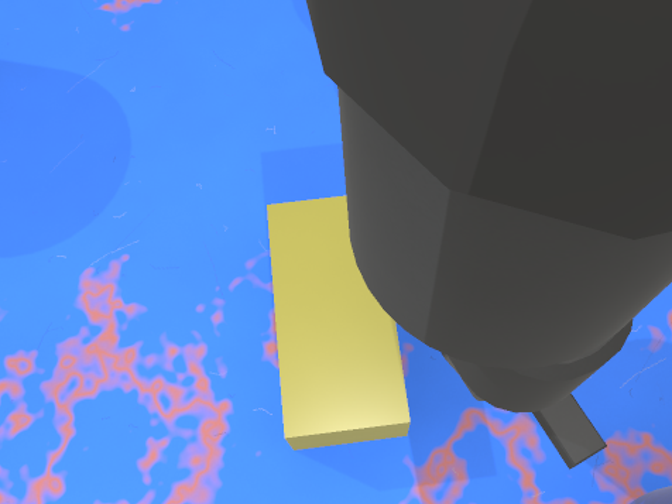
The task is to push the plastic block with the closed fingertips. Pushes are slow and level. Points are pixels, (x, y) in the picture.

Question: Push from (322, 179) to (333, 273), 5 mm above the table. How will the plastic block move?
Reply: It slides along with almost no turn.
